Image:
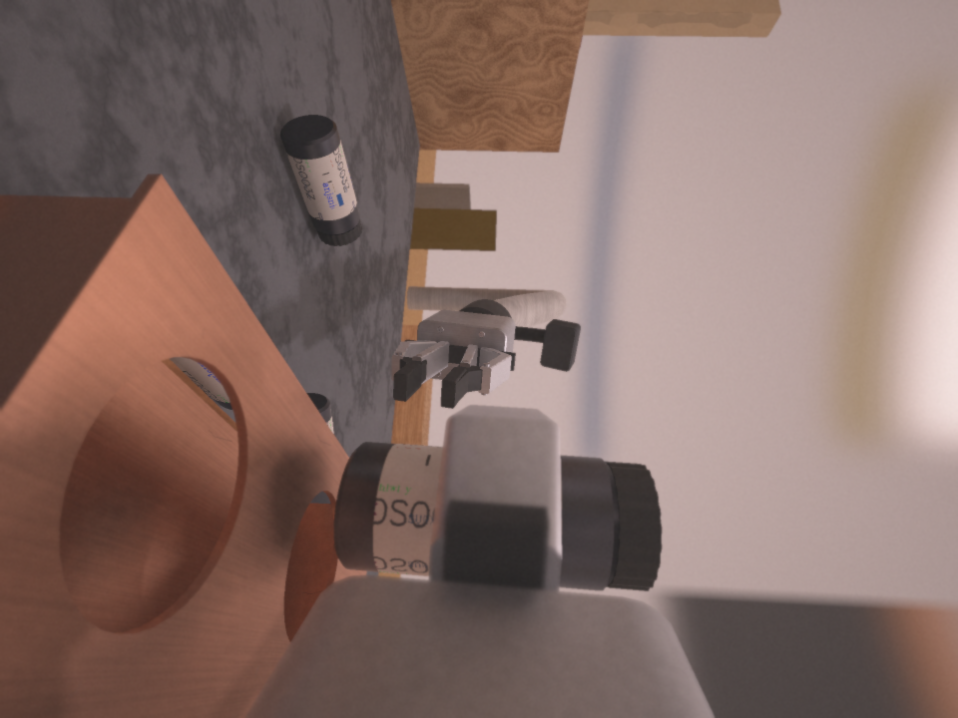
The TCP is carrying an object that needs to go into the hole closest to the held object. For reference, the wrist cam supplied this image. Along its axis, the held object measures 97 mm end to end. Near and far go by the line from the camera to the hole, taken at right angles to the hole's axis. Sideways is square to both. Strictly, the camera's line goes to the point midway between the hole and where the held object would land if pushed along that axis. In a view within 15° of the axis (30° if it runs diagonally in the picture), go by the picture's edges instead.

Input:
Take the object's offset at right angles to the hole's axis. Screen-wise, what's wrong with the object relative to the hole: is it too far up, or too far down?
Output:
It's too far up on the screen.
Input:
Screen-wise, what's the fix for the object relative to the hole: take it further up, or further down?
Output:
Take it further down on the screen.
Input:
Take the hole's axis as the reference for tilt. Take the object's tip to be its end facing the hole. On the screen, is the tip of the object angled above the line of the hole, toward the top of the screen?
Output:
Yes
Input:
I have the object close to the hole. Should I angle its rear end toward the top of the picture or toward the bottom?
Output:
Top
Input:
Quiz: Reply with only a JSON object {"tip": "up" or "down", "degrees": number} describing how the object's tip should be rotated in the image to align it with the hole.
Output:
{"tip": "down", "degrees": 2}
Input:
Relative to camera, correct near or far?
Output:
Near
